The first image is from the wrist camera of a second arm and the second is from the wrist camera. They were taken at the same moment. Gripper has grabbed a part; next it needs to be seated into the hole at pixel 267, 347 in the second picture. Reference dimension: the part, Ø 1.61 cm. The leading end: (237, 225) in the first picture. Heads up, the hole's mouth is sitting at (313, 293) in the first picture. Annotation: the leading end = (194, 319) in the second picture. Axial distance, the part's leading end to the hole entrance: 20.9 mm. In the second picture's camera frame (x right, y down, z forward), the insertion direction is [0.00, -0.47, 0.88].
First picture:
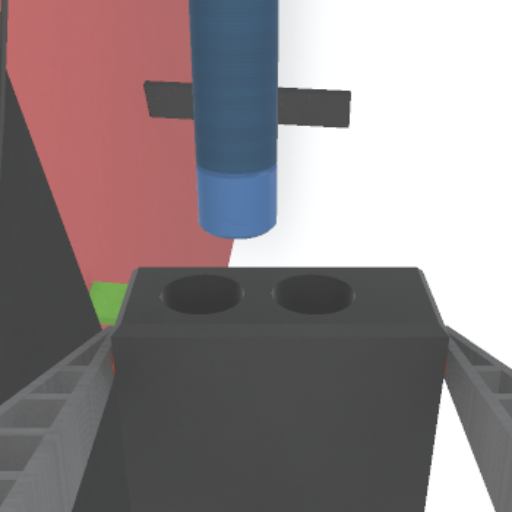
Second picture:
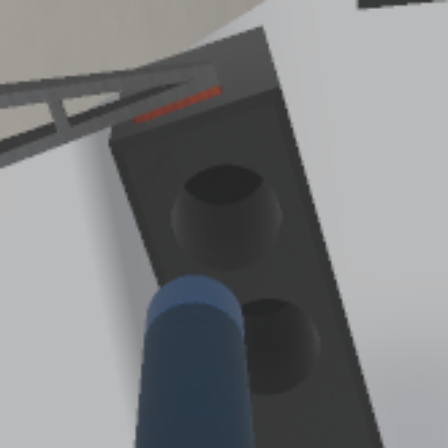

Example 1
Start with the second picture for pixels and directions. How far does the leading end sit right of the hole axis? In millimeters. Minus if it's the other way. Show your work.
Leading end at (194, 319), hole at (267, 347)
Gap along the axis ≈ 20.9 mm
Pushed straight in, it lands at (194, 279)
Its miss has a component of 68.3 px left
Scale that way ≈ 5.47 px/mm
Offset = 68.3 / 5.47 = 12.5 mm
Answer: -12.5

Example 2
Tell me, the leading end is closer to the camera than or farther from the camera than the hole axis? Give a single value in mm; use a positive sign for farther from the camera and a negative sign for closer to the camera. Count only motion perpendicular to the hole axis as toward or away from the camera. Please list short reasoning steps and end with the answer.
The second picture: leading end at (194, 319), hole at (267, 347)
The first picture: leading end at (237, 225), hole at (313, 293)
Let g be the gap along the axis, d the offset away from the second picture's camera, and s the offset to the right in the second picture
s ≈ -12.5 mm
In the second picture it looks -6.3 mm out along the axis: 0.37 g + 0.93 d + 0.06 s = -6.3
In the first picture it looks 13.5 mm out along the axis: 0.88 g - 0.07 d + 0.47 s = 13.5
Solving: g = 20.9 mm, d = -14.3 mm
Answer: -14.3

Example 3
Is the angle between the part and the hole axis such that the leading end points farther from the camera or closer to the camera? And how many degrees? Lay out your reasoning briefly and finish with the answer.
If it were straight, the part would be seen about 20° from end-on
It's seen about 20° from end-on
Its rear end leans 20 - 20 = 0°
Answer: 0 degrees
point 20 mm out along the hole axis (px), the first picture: (316, 212)
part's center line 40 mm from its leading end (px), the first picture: (234, 20)
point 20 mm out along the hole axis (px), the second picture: (273, 390)
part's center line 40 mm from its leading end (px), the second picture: (194, 419)
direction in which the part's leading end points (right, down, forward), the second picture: [0.00, -0.47, 0.88]
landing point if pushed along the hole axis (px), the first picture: (239, 312)

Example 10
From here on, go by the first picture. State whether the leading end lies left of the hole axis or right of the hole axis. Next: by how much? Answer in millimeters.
left, 16.6 mm

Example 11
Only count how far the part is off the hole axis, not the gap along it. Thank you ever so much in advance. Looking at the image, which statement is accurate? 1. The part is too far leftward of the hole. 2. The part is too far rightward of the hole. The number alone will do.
1
